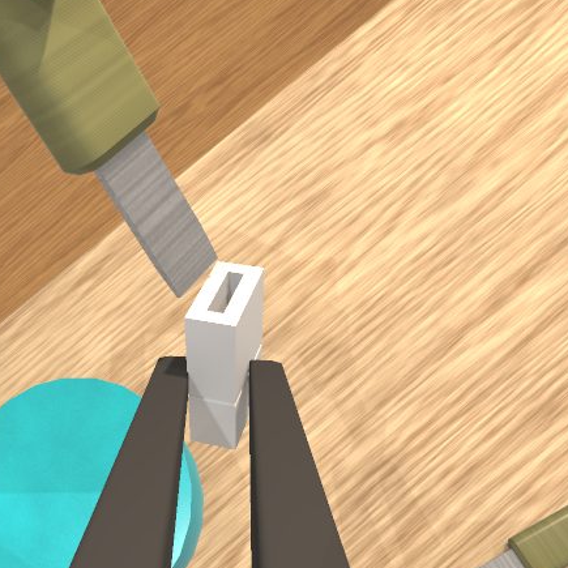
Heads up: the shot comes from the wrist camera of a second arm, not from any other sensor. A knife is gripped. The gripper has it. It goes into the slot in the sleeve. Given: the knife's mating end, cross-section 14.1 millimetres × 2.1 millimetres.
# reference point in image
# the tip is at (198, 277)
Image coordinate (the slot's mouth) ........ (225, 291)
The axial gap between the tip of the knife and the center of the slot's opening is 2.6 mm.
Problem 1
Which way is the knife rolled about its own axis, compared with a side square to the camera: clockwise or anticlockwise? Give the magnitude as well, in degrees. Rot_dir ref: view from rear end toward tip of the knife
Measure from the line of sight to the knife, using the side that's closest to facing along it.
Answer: 36° anticlockwise

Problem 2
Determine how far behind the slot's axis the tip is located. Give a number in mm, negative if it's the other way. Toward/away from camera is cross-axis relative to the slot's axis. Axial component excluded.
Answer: +1.6

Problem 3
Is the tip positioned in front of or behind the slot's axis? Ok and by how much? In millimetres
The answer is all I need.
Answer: 1.6 mm behind

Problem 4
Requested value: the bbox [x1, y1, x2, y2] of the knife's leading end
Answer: [177, 258, 217, 297]

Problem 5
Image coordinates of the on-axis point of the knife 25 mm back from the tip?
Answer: (136, 177)

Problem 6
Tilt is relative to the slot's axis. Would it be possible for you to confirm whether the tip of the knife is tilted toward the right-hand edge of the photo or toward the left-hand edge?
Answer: It is tilted toward the right-hand edge.

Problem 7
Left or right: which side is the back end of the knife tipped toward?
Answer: Left

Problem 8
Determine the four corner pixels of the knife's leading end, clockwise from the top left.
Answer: (214, 258), (217, 258), (180, 297), (177, 297)

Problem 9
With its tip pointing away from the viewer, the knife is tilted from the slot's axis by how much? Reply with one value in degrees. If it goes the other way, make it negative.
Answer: -7

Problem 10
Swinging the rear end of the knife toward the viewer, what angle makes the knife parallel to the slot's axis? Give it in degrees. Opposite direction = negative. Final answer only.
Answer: +7

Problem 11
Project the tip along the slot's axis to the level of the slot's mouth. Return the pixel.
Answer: (198, 288)

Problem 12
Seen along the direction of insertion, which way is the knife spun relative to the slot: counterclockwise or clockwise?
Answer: It's spun clockwise.
